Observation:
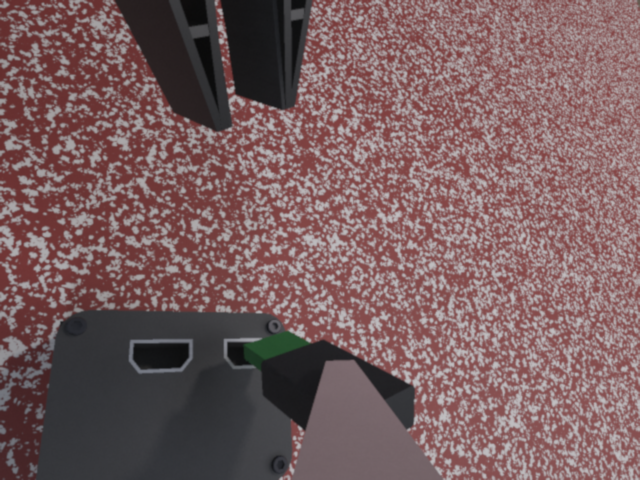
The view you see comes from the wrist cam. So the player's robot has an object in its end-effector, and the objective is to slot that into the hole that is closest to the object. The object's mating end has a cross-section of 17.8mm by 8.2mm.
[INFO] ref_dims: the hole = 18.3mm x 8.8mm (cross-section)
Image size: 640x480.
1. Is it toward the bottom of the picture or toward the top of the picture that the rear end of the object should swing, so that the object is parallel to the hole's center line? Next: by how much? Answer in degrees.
29° up
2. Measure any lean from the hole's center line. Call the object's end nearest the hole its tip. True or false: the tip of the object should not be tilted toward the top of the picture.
True
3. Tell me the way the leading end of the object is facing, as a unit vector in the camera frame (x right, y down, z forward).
[-0.61, -0.14, 0.78]
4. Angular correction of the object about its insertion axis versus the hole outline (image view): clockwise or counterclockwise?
clockwise
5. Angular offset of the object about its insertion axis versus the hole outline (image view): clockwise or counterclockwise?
counterclockwise
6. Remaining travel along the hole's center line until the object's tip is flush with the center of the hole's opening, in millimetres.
14.3 mm
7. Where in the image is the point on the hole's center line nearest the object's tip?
[264, 348]
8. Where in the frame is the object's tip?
[266, 348]
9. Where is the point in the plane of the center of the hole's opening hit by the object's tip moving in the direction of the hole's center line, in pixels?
[253, 353]
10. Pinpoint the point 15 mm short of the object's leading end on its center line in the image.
[290, 363]
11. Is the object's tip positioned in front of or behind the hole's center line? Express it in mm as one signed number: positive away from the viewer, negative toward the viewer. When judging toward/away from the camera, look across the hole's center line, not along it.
0.9
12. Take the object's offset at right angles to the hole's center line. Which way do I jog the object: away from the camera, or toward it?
toward
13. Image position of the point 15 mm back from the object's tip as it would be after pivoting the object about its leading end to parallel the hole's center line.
[283, 341]
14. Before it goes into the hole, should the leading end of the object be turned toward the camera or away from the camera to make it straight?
away
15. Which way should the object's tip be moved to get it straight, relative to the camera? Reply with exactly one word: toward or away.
away
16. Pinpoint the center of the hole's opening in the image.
[250, 353]
